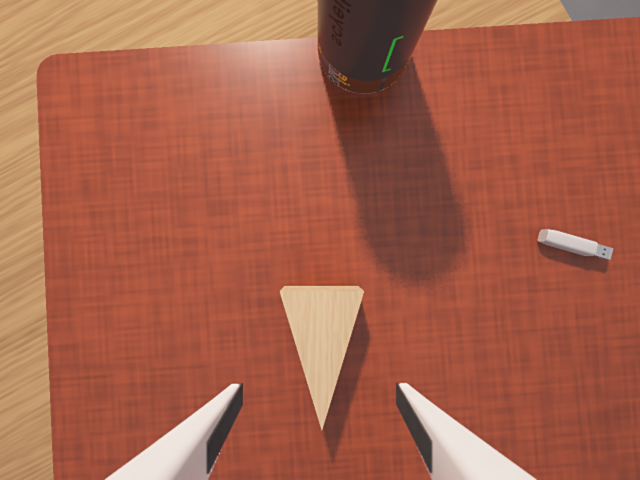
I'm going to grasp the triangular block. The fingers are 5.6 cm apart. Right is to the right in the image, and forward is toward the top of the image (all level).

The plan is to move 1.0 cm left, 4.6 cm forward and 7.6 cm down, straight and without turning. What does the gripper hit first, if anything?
Nothing

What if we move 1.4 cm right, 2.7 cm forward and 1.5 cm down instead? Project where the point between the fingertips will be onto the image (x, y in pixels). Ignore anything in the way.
[352, 311]

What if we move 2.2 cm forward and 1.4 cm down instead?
[319, 325]
